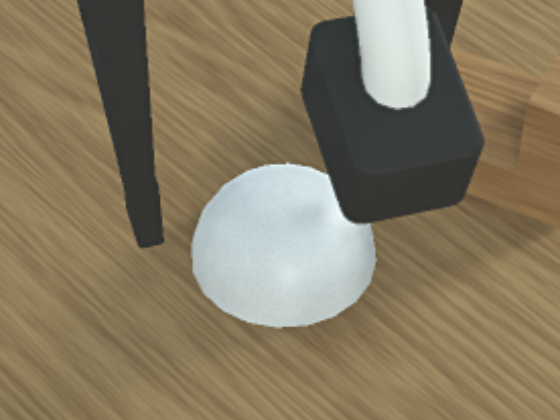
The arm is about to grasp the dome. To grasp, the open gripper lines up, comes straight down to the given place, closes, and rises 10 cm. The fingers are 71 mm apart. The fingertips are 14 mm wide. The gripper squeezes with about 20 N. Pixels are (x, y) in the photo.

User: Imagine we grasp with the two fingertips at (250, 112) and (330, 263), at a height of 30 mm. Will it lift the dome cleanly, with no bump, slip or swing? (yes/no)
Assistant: no
